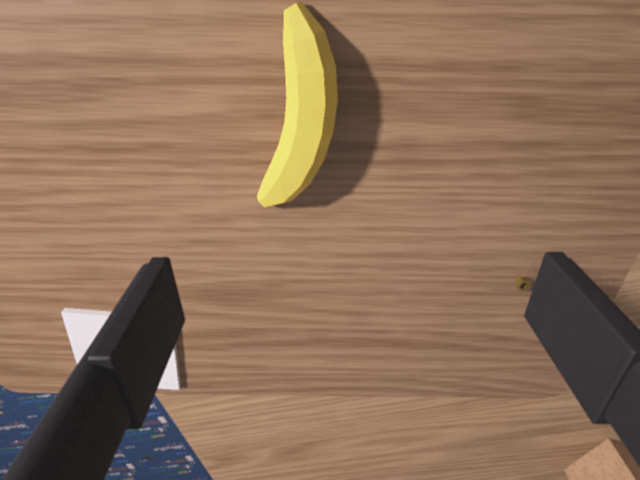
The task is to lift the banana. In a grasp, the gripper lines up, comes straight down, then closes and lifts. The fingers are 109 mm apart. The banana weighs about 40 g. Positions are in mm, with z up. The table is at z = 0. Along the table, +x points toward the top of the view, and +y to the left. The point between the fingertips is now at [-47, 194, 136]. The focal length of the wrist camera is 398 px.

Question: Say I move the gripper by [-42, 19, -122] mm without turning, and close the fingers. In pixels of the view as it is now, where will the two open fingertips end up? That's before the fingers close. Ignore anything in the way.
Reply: [218, 220] and [393, 218]

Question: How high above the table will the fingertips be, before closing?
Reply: 15 mm

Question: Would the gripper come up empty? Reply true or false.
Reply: true

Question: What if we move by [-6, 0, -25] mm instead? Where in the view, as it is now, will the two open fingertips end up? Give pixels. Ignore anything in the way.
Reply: [202, 259] and [496, 255]

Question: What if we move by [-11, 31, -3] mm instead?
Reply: [94, 312] and [426, 307]

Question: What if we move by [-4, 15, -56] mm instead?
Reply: [185, 216] and [437, 212]

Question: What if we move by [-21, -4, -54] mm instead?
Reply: [231, 250] and [472, 247]
